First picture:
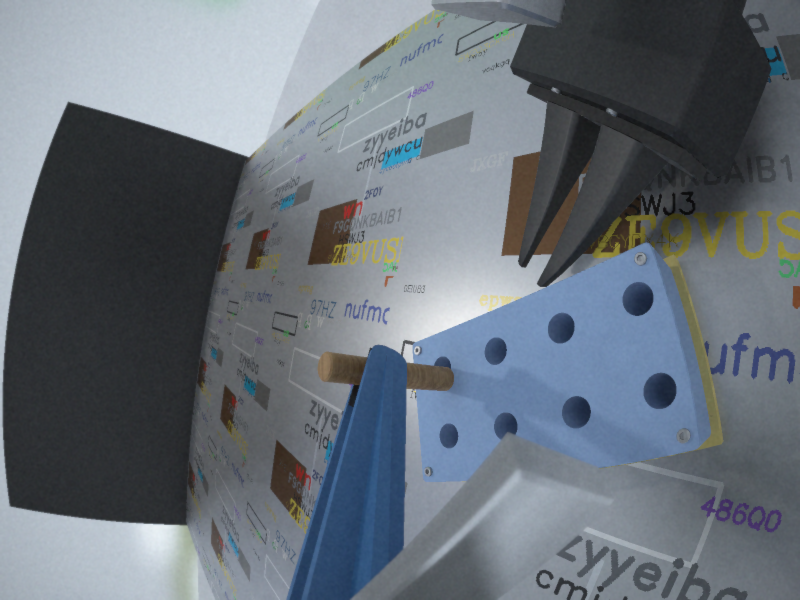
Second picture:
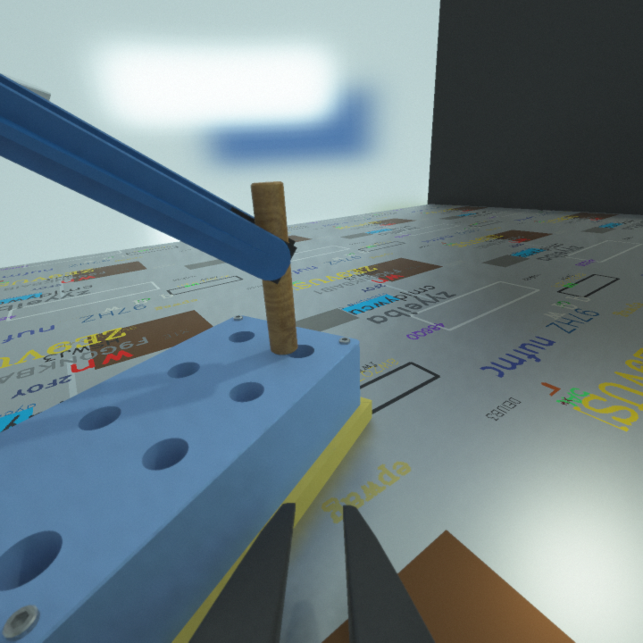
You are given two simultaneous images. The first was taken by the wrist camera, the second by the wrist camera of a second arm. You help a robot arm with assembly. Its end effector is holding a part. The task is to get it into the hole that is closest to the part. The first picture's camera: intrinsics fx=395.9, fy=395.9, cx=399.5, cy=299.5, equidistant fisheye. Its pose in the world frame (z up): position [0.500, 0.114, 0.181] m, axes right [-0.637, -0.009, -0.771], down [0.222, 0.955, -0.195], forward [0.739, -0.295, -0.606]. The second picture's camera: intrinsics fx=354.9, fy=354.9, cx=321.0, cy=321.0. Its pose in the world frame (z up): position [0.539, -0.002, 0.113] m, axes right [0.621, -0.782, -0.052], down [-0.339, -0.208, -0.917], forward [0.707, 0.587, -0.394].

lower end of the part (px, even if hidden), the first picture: (446, 379)
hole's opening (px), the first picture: (442, 368)
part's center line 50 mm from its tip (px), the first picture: (358, 370)
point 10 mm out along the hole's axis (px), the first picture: (427, 366)
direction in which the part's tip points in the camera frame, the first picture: [0.77, 0.19, 0.61]
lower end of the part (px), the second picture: (284, 349)
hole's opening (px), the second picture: (300, 351)
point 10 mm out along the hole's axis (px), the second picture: (298, 329)
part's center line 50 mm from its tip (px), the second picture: (271, 227)
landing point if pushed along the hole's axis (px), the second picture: (284, 351)
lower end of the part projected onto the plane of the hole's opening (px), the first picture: (447, 379)

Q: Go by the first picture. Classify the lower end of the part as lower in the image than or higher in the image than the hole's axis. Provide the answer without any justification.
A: lower

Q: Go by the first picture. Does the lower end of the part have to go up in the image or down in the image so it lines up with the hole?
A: up

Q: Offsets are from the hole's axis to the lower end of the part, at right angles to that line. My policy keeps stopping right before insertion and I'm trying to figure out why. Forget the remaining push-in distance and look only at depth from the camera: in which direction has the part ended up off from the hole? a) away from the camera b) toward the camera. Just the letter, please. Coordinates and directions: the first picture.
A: b

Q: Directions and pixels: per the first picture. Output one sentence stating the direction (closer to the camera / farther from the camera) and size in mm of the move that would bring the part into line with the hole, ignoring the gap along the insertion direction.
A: Move it 4.5 mm farther from the camera.
